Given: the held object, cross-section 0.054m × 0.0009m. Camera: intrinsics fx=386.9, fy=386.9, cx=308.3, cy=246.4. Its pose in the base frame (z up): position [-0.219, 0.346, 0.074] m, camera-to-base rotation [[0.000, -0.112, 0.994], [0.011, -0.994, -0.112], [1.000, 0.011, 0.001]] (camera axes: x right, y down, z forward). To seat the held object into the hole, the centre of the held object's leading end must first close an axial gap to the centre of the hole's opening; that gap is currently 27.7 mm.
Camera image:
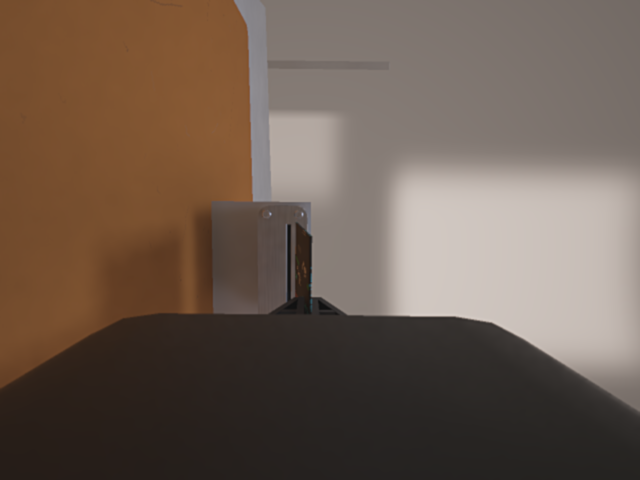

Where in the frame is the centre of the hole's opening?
(288, 268)

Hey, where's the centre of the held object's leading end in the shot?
(295, 269)

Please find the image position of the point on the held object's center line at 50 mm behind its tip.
(302, 290)

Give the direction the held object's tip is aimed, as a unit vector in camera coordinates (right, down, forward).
[-0.09, -0.12, 0.99]

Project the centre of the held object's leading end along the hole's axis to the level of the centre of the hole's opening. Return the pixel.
(297, 262)

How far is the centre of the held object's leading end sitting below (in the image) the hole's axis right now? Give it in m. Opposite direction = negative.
-0.004

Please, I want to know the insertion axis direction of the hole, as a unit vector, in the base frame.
[1.00, 0.00, 0.00]

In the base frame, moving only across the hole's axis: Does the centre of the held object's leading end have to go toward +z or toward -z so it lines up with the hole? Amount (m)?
-z, 0.005 m

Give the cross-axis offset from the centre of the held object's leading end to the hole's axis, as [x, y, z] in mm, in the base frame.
[0.0, -3.8, -5.3]

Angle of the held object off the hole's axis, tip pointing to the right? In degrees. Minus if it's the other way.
-5

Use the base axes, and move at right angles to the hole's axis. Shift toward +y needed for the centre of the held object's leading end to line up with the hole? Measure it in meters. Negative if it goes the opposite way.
-0.004
